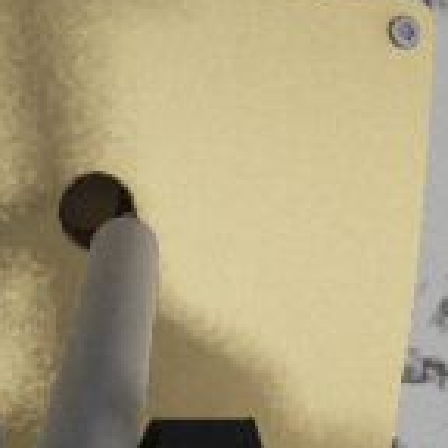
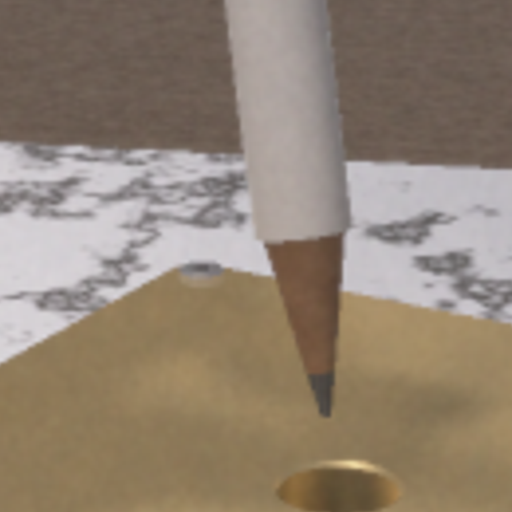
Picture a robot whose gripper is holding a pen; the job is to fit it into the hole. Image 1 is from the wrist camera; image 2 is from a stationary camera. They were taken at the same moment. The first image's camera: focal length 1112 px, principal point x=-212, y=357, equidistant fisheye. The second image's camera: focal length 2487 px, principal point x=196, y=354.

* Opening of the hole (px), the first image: x=96, y=212
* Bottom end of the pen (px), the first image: x=131, y=212
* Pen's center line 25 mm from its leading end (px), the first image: x=122, y=266
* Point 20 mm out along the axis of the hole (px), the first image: x=103, y=223
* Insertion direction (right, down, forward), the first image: [0.22, -0.21, 0.95]
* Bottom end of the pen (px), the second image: x=326, y=416
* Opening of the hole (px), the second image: x=338, y=487
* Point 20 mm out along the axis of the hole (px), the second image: x=341, y=299
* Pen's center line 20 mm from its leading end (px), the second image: x=301, y=212
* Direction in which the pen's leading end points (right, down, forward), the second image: [0.13, 0.98, 0.17]
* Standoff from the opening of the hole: 10 mm
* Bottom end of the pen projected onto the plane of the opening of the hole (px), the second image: x=324, y=507
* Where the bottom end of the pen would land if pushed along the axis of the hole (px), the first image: x=126, y=207

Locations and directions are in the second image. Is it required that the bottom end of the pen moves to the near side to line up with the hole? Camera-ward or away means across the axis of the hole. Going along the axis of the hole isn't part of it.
No

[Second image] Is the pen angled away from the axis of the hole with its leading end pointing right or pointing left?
Right

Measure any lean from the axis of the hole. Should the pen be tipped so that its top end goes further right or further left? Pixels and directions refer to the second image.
right

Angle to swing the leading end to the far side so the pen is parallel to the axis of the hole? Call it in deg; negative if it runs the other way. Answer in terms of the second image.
12

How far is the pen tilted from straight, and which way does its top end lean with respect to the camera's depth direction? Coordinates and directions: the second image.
12 degrees, top end away from the camera

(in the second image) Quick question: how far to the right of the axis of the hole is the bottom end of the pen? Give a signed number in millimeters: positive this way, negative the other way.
-1

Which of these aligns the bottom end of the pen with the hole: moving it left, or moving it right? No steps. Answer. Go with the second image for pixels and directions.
Right

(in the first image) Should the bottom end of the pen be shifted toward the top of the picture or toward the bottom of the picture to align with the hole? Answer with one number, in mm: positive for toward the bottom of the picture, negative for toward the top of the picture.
1
